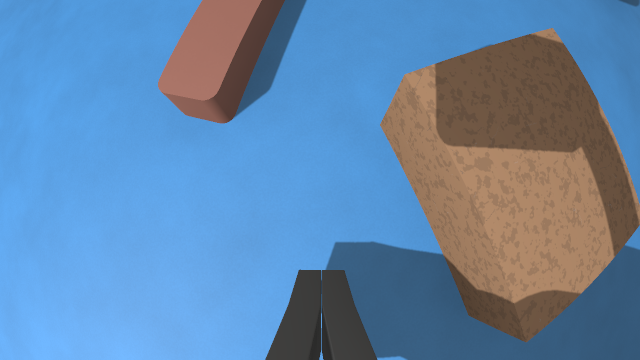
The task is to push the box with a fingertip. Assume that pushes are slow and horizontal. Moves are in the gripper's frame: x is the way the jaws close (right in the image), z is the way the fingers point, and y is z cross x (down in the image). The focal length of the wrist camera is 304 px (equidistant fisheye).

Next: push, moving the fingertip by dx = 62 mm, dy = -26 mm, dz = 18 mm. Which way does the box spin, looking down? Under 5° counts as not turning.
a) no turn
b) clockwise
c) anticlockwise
a

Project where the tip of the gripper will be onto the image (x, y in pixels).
(483, 203)
